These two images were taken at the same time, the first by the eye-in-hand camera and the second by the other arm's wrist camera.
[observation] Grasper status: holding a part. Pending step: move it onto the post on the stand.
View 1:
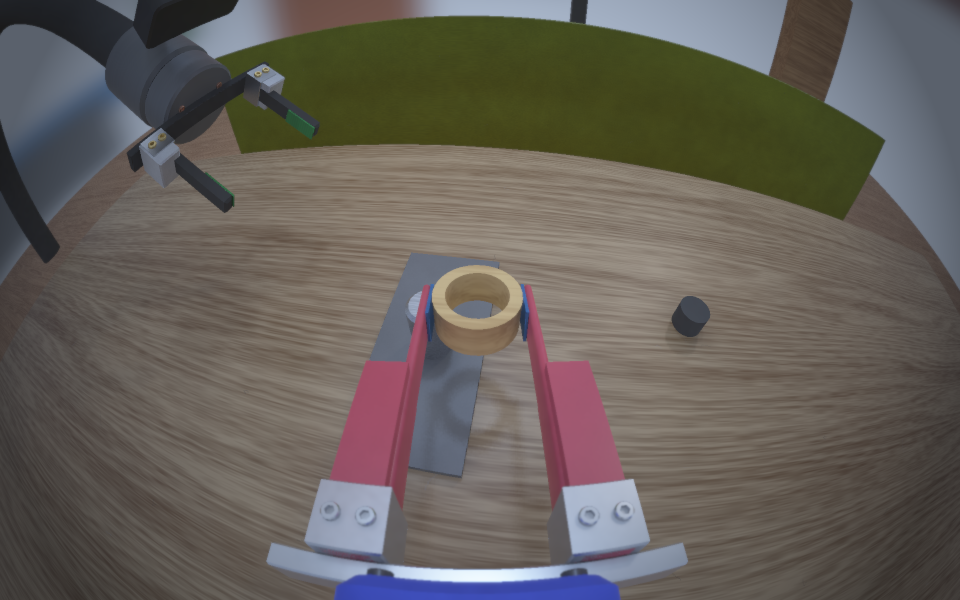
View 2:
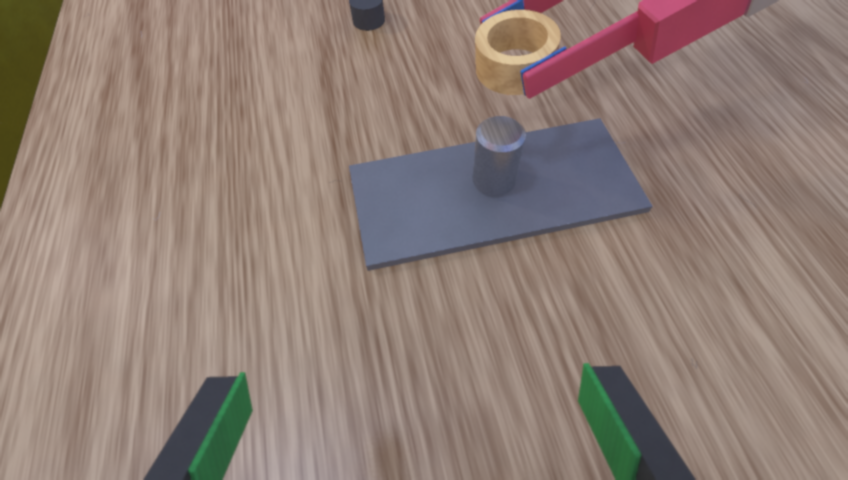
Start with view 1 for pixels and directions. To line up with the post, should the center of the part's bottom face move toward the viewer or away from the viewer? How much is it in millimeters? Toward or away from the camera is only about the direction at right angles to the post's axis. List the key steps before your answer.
View 1: leading end at (477, 322), post at (426, 304)
View 2: leading end at (515, 67), post at (501, 130)
Let g be the gap along the axis, d the offset away from view 1's camera, and s the offset to the right in view 1
s ≈ 22.2 mm
In view 1 it looks -11.2 mm out along the axis: 0.64 g + 0.76 d - 0.08 s = -11.2
In view 2 it looks 28.6 mm out along the axis: 0.71 g - 0.45 d + 0.54 s = 28.6
Solving: g = 10.1 mm, d = -20.9 mm
So: Away, 20.9 mm
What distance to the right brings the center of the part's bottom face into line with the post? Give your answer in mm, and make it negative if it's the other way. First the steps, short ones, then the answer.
Leading end at (477, 322), post at (426, 304)
Gap along the axis ≈ 10.2 mm
Pushed straight on, it lands at (477, 335)
Its miss has a component of 47.1 px to the right
Scale that way ≈ 2.12 px/mm
Offset = 47.1 / 2.12 = 22.2 mm
So: -22.2
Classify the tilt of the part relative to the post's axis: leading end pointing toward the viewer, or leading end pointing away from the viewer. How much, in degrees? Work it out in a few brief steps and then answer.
If it were straight, the part would be seen about 36° from end-on
It's seen about 41° from end-on
Its rear end leans 41 - 36 = 5° away from the viewer, so its leading end points toward the viewer
So: Toward, 5°
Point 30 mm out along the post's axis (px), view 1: (419, 259)
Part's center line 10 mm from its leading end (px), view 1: (477, 306)
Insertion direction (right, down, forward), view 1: [0.00, 0.66, 0.75]
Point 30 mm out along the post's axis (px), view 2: (509, 75)
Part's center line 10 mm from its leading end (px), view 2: (516, 49)
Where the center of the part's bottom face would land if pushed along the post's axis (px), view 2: (512, 85)
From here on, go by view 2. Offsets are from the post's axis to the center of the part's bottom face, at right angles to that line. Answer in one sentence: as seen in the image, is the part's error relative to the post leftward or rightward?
Its error is rightward.
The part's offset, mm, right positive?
2.0 mm
